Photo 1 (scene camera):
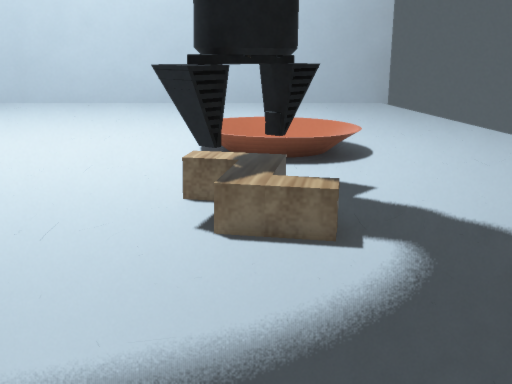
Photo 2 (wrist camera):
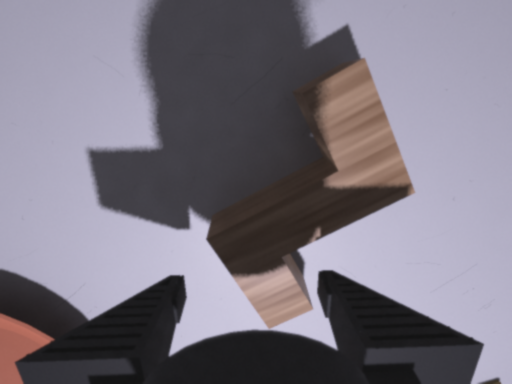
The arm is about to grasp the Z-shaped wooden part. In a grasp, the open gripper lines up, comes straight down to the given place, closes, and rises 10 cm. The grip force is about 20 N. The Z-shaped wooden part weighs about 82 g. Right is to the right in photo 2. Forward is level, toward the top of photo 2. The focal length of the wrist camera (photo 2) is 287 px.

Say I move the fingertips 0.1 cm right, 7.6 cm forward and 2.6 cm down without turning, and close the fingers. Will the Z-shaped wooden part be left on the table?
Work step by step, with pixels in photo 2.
Open fingertips: (186, 115) and (319, 112)
Their height above the table: 1.2 cm
Way in: a finger hits the Z-shaped wooden part at (333, 100).
Answer: Yes

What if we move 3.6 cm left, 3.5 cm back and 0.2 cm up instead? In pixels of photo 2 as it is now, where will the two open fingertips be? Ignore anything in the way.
(120, 345) and (244, 341)

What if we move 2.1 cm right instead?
(229, 285) and (359, 280)
